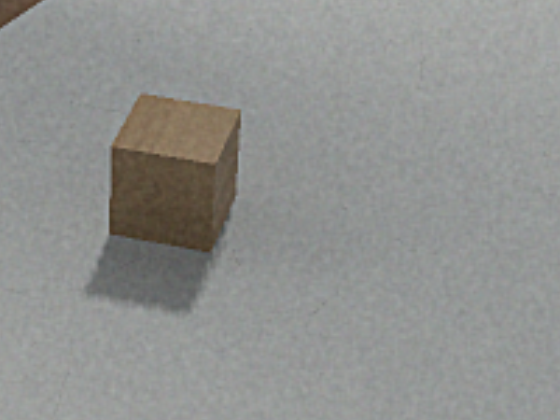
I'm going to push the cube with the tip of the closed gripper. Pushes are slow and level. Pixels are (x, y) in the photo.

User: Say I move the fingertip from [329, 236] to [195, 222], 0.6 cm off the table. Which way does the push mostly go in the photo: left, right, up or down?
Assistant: left

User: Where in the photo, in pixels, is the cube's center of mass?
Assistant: [175, 172]

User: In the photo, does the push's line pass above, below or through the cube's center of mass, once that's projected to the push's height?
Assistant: Below it

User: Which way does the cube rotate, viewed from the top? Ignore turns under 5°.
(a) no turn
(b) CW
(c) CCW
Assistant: b
